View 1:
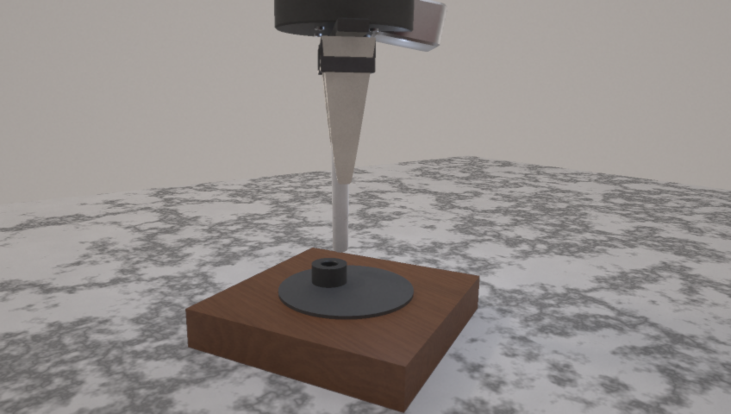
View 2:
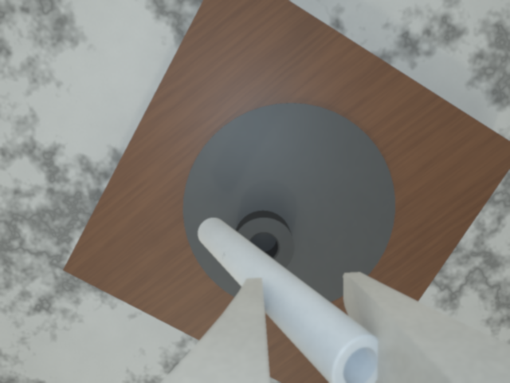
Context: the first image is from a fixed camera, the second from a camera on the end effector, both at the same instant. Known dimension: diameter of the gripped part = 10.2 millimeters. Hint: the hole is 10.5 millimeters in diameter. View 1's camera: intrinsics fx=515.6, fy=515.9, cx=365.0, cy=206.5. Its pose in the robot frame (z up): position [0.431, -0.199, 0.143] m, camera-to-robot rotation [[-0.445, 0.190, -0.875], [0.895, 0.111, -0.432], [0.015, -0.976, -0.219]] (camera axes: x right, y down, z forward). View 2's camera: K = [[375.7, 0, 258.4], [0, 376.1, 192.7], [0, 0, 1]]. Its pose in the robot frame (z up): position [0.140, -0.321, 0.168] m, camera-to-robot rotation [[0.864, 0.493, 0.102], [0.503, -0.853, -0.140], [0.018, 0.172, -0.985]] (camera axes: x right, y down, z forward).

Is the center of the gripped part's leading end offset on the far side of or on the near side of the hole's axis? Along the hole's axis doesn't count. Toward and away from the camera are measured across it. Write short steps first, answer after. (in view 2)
View 2: tip at [212, 232], hole at [263, 247]
View 1: tip at [340, 247], hole at [329, 263]
Let g be the gap along the axis, d the offset away from view 2's camera, and s the offset to the right in view 2
s ≈ -18.6 mm
In view 2 it looks -7.0 mm out along the axis: 0.31 g + 0.93 d + 0.21 s = -7.0
In view 1 it looks 10.3 mm out along the axis: 0.95 g + 0.04 d - 0.32 s = 10.3
Solving: g = 4.8 mm, d = -4.9 mm
Final answer: Near side

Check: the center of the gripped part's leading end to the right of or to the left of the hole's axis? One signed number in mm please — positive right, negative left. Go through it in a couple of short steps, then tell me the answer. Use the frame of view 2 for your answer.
Tip at [212, 232], hole at [263, 247]
Gap along the axis ≈ 4.8 mm
Pushed straight in, it lands at [213, 228]
Its miss has a component of 51.8 px left
Scale that way ≈ 2.79 px/mm
Offset = 51.8 / 2.79 = 18.6 mm
Final answer: -18.6

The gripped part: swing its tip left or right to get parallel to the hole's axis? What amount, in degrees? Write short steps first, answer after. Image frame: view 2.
Tip at [212, 232]
50 mm back along its center line: [277, 291]
If it were straight, that would be at [187, 296]
The difference has a component of 88.1 px right
At about 4.58 px/mm, that's 88.1 / 4.58 = 19.2 mm
Its back end leans asin(19.2 / 50) = 23° that way, so its tip points left
Final answer: 23° right
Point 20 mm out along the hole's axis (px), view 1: [329, 232]
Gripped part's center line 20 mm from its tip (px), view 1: [340, 223]
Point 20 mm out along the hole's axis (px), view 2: [265, 268]
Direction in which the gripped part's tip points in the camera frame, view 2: [-0.40, -0.17, 0.90]
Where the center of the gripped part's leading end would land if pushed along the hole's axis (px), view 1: [340, 254]
